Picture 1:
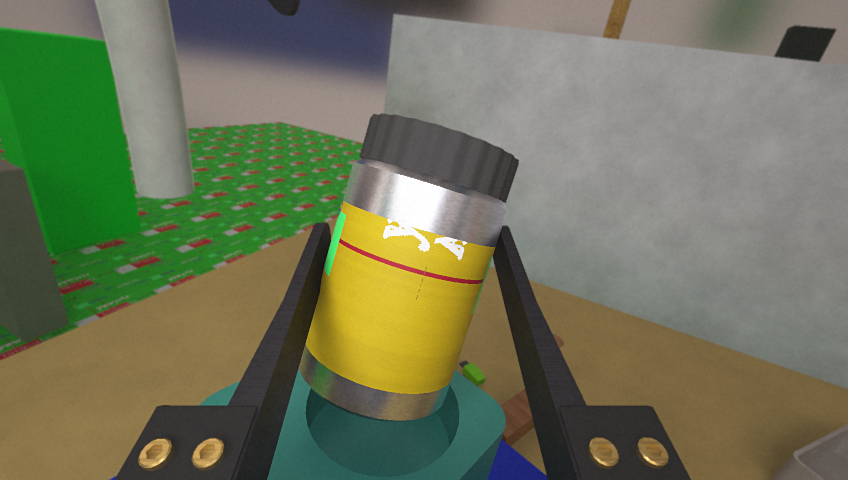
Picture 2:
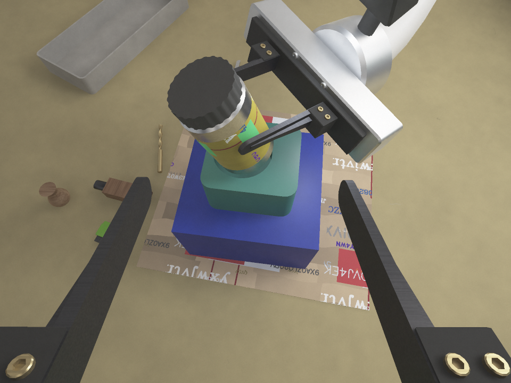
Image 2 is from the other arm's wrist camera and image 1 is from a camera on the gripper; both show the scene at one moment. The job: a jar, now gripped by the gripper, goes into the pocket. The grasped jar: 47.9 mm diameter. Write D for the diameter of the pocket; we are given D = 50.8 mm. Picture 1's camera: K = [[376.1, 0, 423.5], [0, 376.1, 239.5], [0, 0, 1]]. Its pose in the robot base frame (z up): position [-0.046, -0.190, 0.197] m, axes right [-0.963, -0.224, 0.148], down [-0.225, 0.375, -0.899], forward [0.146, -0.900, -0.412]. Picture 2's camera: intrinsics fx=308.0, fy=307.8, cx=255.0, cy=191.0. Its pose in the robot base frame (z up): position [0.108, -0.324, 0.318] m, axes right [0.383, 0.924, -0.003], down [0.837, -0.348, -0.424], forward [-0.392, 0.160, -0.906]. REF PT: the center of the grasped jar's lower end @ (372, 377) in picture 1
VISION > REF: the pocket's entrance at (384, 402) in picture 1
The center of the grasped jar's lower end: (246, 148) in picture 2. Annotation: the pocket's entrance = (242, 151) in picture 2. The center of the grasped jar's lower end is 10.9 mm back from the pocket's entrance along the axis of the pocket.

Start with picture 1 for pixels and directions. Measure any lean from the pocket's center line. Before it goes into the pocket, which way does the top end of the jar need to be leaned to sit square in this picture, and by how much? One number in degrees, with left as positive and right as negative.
9°
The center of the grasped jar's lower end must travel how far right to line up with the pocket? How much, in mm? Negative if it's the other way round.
+5
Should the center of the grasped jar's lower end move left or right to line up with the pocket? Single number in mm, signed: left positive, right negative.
-5
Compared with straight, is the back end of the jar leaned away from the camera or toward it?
Away from the camera
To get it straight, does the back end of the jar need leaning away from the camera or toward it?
Toward the camera
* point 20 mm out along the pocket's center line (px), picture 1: (391, 356)
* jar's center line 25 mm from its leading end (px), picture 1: (394, 305)
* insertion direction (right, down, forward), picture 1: [-0.15, 0.90, 0.41]
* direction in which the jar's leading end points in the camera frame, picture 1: [-0.29, 0.95, 0.11]
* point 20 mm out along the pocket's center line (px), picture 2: (241, 138)
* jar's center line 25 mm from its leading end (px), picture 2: (234, 132)
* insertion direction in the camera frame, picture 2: [0.00, 0.42, 0.91]
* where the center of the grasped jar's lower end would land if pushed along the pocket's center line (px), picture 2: (246, 155)
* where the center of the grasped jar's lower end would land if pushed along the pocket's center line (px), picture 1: (369, 401)
